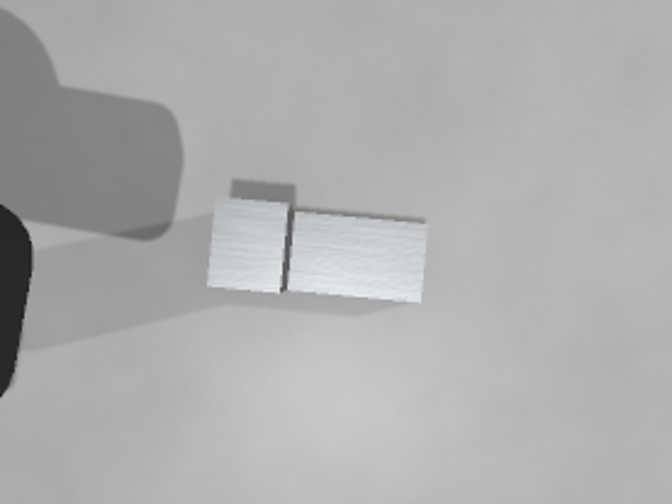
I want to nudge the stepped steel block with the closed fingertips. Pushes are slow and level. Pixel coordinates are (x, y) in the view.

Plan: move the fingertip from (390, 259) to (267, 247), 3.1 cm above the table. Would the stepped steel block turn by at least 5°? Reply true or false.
false
